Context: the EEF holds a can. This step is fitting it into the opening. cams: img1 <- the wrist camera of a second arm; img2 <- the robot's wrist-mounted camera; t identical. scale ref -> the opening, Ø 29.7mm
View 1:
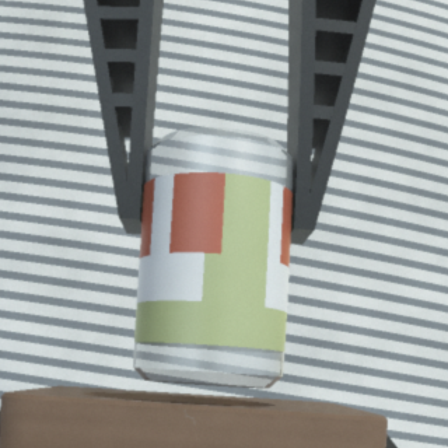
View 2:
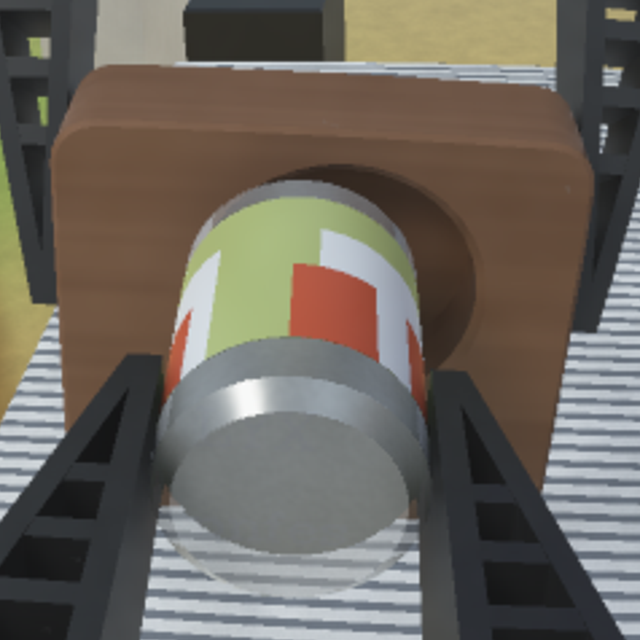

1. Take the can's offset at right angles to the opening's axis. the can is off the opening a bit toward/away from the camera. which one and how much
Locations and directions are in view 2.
toward, 4.4 mm
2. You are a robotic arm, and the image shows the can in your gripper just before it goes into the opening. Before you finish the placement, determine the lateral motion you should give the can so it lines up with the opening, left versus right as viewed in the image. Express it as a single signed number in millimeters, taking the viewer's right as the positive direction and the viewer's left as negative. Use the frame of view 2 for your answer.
+4.3 mm
